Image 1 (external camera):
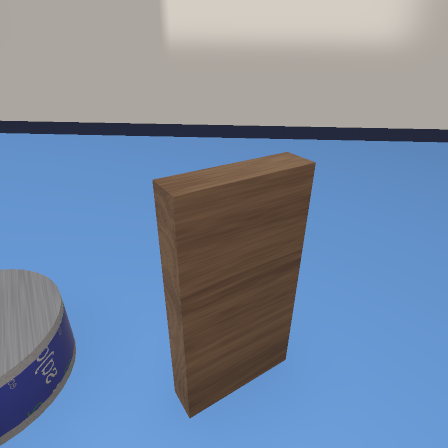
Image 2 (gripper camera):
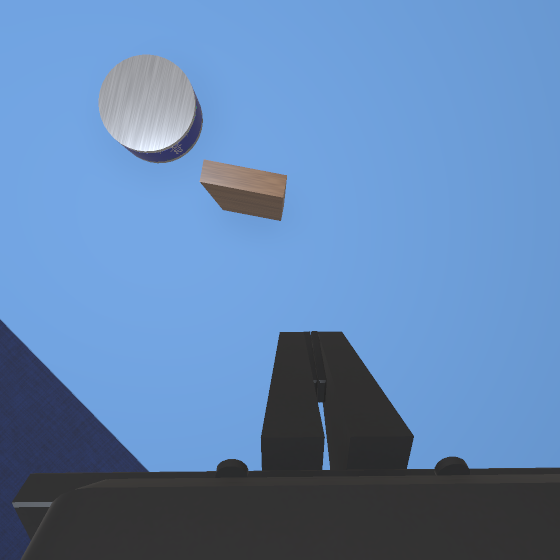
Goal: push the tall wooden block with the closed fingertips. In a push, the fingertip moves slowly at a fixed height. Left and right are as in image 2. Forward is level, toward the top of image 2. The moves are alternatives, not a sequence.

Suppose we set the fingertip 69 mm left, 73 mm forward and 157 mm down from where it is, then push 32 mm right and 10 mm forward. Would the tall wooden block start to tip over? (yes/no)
yes

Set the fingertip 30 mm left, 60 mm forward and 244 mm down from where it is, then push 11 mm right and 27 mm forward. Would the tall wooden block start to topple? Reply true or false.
false

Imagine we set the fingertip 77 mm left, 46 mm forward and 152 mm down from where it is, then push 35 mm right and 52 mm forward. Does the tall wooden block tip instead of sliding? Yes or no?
Yes

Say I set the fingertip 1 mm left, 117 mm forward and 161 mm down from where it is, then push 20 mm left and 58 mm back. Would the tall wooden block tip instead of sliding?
Yes

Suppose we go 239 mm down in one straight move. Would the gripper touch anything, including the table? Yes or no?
No

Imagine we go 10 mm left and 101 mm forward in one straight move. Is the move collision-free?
Yes
